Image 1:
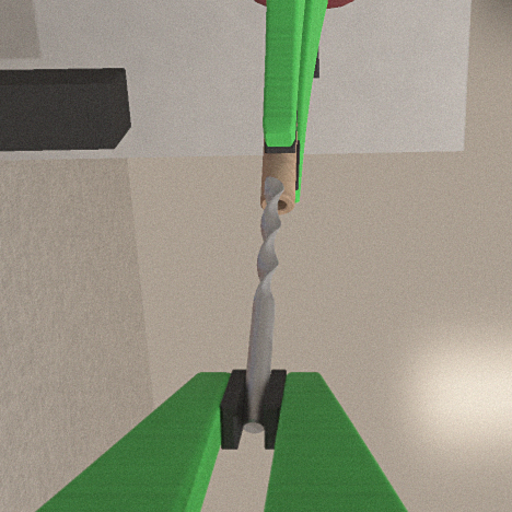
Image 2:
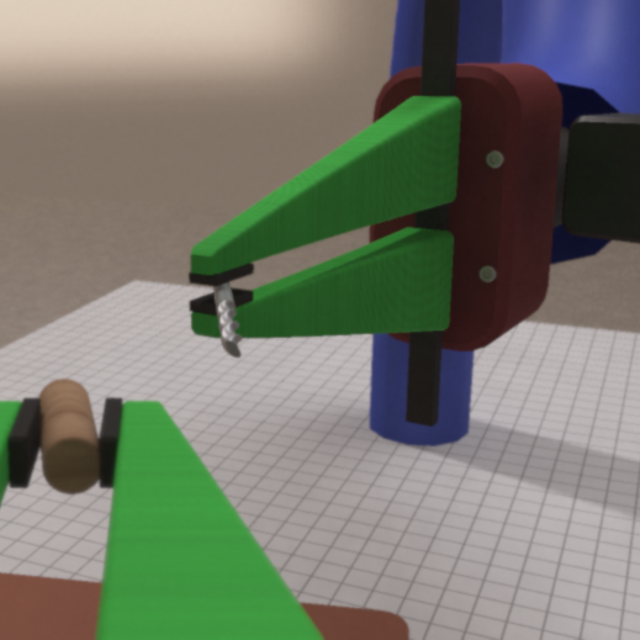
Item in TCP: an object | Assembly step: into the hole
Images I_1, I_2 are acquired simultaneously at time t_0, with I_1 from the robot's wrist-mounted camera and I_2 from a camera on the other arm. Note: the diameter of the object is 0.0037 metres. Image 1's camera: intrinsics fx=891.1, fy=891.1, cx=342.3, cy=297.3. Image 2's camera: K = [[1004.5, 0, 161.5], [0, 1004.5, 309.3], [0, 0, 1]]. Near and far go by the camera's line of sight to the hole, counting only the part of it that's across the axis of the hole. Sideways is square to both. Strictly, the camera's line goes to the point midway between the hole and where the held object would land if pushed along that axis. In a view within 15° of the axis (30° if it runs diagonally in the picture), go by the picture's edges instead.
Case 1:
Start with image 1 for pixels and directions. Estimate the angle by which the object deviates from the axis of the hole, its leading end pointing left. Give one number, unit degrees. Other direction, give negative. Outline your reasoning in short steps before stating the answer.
Leading end at [274, 181]
50 mm back along its center line: [254, 415]
If it were straight, that would be at [263, 440]
The difference has a component of 9.2 px left
At about 6.73 px/mm, that's 9.2 / 6.73 = 1.4 mm
Its rear end leans asin(1.4 / 50) = 2° that way, so its leading end points right
=> -2

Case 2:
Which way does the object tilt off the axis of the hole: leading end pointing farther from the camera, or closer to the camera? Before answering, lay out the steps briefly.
Leading end at [274, 181]
50 mm back along its center line: [254, 415]
If it were straight, that would be at [263, 440]
The difference has a component of 20.7 px closer to the camera
At about 2.61 px/mm, that's 20.7 / 2.61 = 7.9 mm
Its rear end leans asin(7.9 / 50) = 9° that way, so its leading end points farther from the camera
=> Farther

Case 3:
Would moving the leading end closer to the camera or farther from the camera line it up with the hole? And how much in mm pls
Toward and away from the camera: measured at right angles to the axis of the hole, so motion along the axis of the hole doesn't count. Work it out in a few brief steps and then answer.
Image 1: leading end at [274, 181], hole at [277, 205]
Image 2: leading end at [233, 349], hole at [63, 402]
Let g be the gap along the axis, d the offset away from image 1's camera, and s the offset to the right in image 1
s ≈ -0.8 mm
In image 1 it looks -4.3 mm out along the axis: 0.8 g + 0.6 d = -4.3
In image 2 it looks 28.8 mm across the axis (right is positive): -1.0 d + 0.01 s = 28.8
Solving: g = 16.2 mm, d = -28.8 mm
=> 28.8 mm farther
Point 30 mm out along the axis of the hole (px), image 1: [272, 325]
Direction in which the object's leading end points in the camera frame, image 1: [0.01, -0.76, 0.65]
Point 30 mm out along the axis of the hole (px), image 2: [55, 346]
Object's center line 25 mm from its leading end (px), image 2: [226, 313]
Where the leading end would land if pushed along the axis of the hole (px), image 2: [256, 379]
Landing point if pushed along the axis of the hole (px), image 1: [277, 114]

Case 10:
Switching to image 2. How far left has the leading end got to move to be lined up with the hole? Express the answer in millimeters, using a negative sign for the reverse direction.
27.4
